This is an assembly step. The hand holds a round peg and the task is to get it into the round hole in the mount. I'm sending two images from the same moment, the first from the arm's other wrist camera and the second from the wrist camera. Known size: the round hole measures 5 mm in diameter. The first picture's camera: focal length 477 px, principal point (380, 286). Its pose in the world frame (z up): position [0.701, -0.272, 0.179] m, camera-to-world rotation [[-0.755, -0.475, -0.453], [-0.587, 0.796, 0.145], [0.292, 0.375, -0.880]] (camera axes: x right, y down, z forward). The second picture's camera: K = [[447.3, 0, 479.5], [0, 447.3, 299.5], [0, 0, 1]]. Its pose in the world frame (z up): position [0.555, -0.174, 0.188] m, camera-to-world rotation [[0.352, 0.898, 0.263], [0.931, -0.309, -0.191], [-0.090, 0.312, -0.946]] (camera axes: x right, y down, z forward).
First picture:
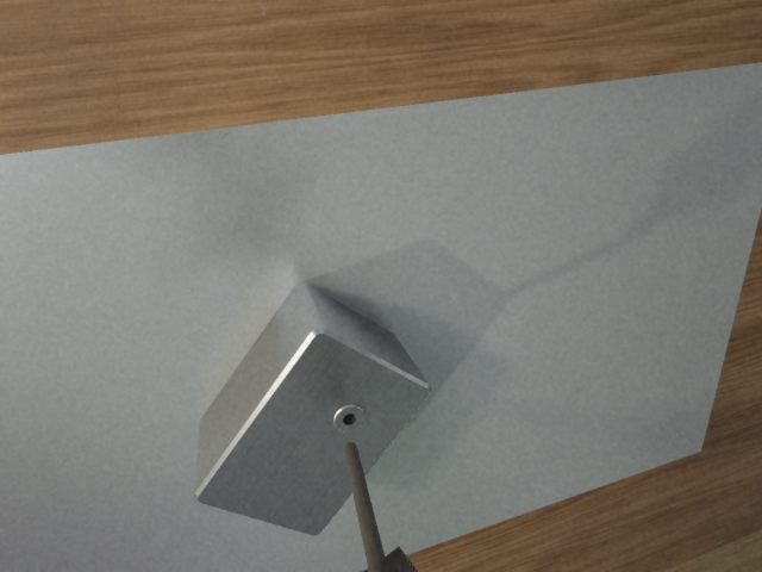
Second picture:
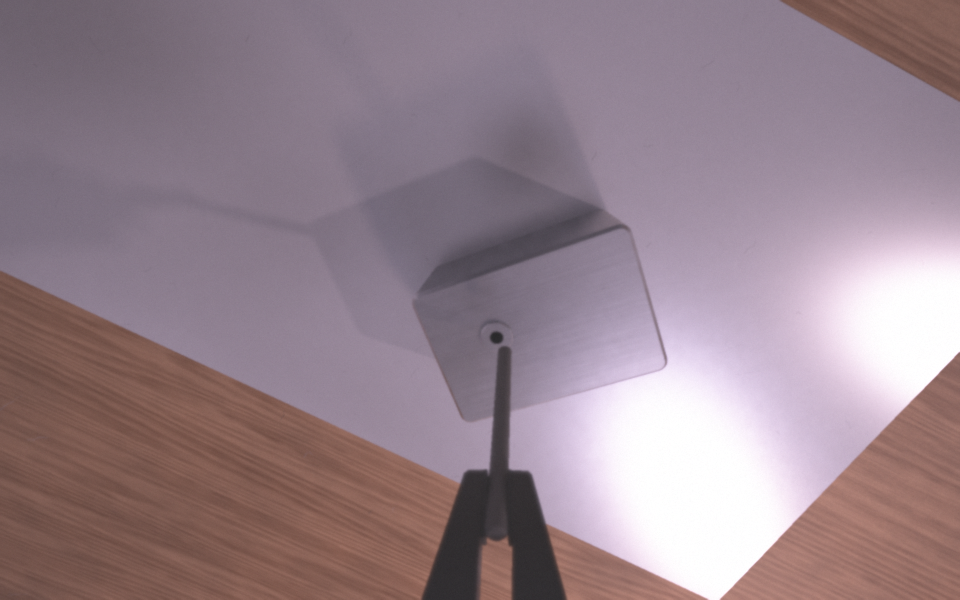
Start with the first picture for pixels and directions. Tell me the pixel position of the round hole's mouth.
(349, 419)
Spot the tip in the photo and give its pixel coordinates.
(350, 447)
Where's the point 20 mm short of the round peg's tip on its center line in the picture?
(359, 485)
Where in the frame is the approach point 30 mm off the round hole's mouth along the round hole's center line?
(372, 481)
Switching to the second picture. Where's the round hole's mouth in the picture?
(496, 337)
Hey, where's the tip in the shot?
(504, 350)
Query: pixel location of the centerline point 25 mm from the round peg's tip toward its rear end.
(502, 402)
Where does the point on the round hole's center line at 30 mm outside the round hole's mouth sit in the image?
(490, 378)
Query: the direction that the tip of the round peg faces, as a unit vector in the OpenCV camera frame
[0.08, -0.47, 0.88]
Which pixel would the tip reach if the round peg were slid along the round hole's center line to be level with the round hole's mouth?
(506, 336)
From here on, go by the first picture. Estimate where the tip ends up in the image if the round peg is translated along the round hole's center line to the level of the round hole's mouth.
(342, 425)
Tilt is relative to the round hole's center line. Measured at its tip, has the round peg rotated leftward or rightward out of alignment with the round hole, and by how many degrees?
Rightward, 4°
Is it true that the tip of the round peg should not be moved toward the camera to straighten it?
No
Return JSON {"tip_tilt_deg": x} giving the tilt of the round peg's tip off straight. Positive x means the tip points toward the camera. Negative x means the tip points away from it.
{"tip_tilt_deg": -9}
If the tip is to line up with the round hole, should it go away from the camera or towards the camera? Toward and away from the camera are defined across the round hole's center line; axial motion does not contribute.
towards
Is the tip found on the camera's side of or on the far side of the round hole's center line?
far side
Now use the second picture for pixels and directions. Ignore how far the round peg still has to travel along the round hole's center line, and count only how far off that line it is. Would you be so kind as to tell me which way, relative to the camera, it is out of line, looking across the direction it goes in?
Toward the camera
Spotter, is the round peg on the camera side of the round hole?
Yes
